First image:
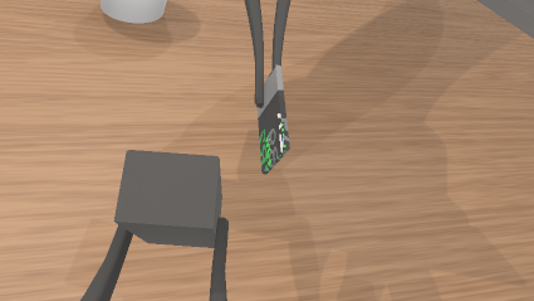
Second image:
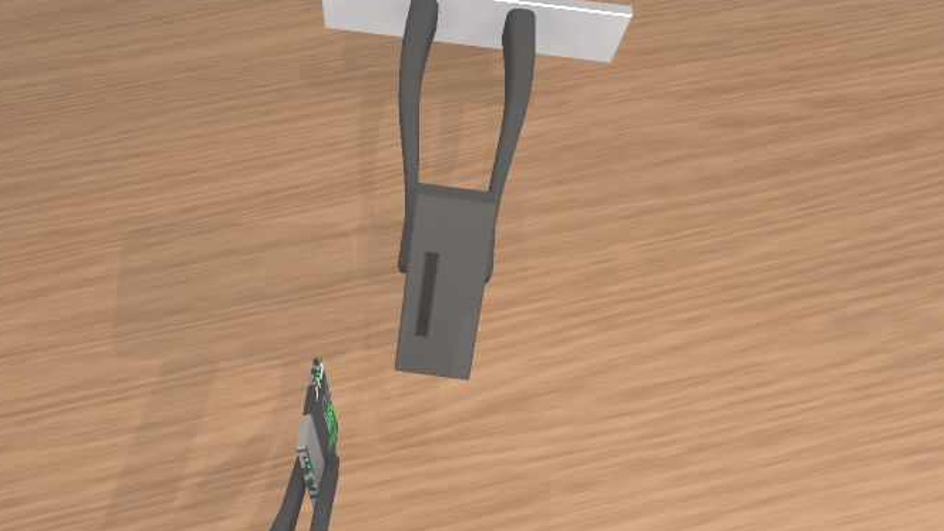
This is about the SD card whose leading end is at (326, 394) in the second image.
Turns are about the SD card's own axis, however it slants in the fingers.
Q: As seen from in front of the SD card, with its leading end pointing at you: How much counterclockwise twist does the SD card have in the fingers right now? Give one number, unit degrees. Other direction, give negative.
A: -13
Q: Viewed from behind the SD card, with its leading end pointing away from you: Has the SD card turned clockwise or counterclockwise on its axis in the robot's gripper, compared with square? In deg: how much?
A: Counterclockwise, 13°
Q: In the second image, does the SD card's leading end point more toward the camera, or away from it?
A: Away
